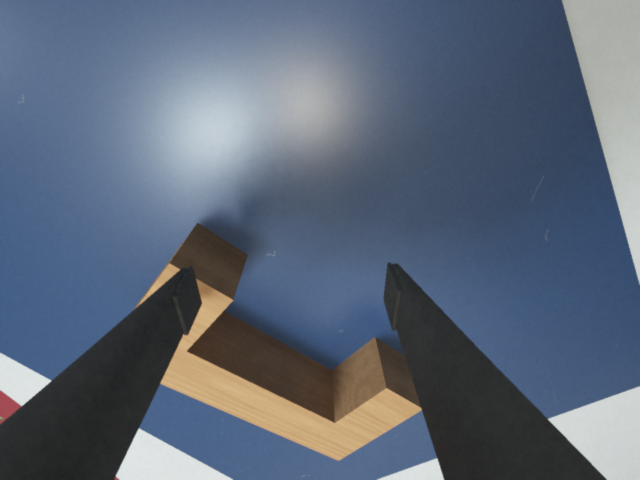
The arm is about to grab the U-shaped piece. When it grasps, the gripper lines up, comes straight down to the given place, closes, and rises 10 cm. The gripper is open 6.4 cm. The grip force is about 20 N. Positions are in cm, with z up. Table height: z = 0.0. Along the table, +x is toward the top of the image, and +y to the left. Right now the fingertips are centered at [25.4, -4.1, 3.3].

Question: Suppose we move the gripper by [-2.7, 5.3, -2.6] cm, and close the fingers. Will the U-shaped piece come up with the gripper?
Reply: Yes.

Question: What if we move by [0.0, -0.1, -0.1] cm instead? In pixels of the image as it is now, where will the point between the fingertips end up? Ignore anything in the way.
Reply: [293, 281]

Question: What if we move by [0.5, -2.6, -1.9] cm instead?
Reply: [361, 240]

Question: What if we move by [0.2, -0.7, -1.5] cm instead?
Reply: [311, 254]

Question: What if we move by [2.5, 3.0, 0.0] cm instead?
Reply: [187, 218]
